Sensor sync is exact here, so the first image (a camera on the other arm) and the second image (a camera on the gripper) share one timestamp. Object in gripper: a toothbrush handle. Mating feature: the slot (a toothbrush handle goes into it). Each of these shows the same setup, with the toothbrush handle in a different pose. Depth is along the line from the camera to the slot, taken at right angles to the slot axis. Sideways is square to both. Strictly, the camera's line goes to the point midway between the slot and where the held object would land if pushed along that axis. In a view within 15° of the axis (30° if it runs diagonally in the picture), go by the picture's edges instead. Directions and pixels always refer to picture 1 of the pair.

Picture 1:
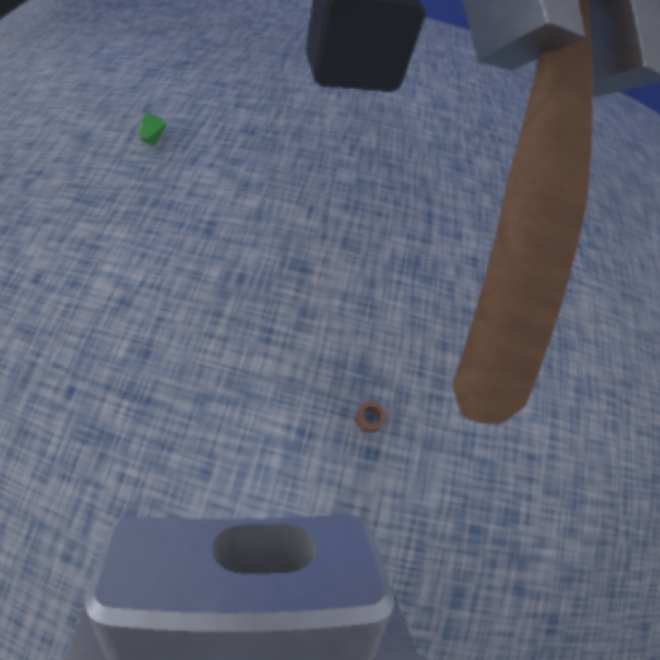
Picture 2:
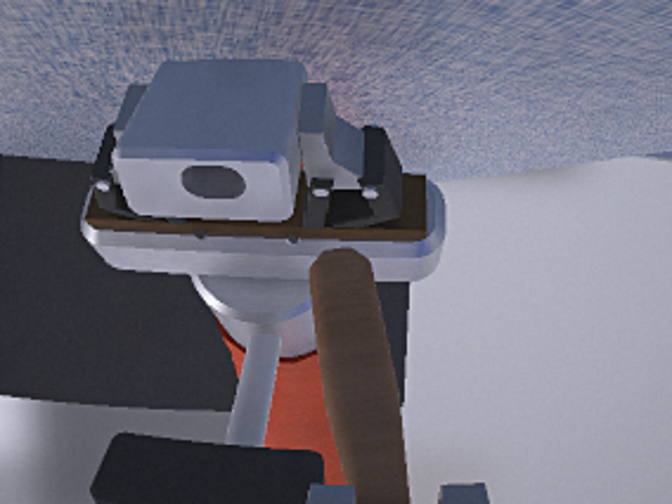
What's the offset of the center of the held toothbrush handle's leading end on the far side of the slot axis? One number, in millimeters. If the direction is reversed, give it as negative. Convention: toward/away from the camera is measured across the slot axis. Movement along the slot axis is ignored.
+13.4
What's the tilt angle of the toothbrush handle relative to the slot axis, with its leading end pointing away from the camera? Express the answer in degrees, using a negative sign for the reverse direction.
-4.7
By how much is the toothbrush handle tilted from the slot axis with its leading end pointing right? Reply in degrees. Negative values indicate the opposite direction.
-9.3
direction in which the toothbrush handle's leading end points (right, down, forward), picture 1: [-0.17, 0.93, 0.34]

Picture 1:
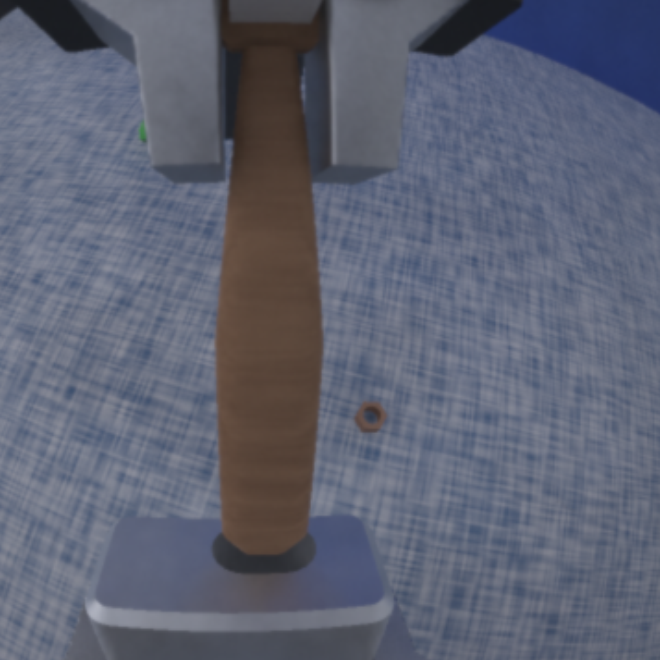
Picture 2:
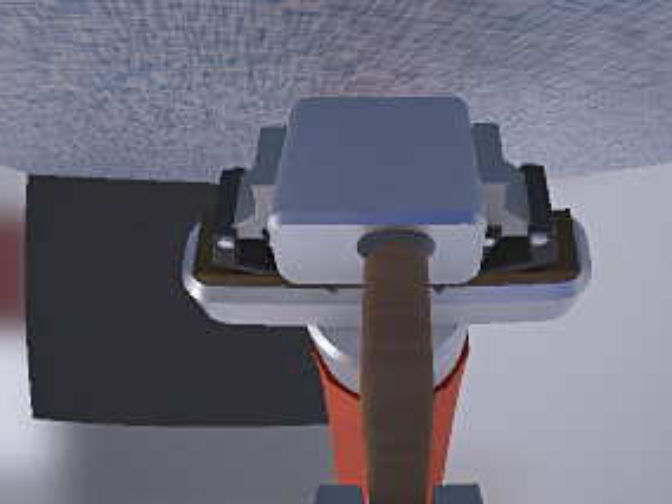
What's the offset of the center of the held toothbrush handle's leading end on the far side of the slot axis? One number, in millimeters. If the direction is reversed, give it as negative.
0.0
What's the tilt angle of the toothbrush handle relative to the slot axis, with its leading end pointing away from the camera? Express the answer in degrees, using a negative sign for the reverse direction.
0.0
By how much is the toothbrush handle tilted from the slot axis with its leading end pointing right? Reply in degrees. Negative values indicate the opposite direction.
0.0
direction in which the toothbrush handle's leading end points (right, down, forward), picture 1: [0.01, 0.93, 0.36]
